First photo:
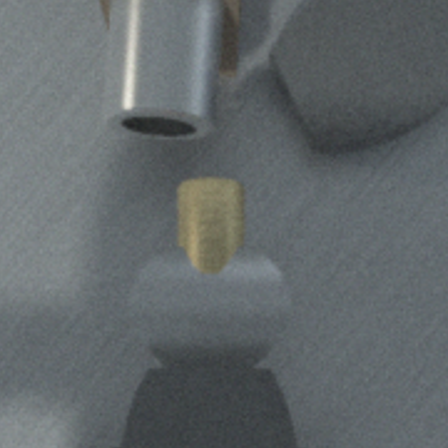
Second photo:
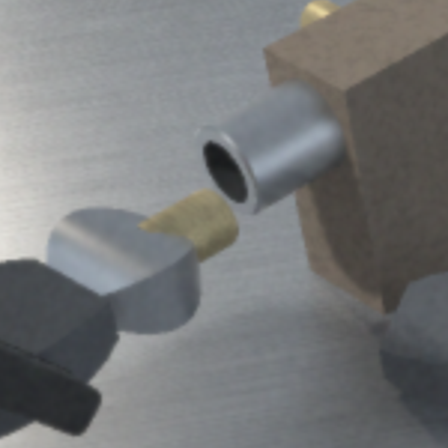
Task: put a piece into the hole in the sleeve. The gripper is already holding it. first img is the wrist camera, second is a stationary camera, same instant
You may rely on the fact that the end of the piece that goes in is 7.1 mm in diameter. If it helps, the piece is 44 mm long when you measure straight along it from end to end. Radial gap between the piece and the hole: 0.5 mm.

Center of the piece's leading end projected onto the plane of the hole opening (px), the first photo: [215, 131]
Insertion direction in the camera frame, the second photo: [0.67, -0.52, 0.53]
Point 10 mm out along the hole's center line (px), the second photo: [155, 212]
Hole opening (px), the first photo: [158, 126]
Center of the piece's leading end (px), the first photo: [211, 186]
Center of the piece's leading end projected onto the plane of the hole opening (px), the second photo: [258, 192]
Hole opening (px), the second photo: [225, 172]
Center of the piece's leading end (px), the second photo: [218, 215]
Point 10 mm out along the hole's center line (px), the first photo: [151, 222]
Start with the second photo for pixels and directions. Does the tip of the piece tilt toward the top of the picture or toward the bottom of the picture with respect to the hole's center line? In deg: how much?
0°
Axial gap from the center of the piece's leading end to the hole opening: 6 mm
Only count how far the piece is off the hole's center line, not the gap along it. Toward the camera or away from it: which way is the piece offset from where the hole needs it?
Toward
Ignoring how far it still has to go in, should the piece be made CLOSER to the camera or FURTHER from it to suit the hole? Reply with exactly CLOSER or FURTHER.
FURTHER
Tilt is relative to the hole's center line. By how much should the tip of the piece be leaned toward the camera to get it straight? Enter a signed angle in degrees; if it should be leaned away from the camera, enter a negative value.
5°
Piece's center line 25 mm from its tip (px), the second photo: [34, 321]
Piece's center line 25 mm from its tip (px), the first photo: [209, 421]
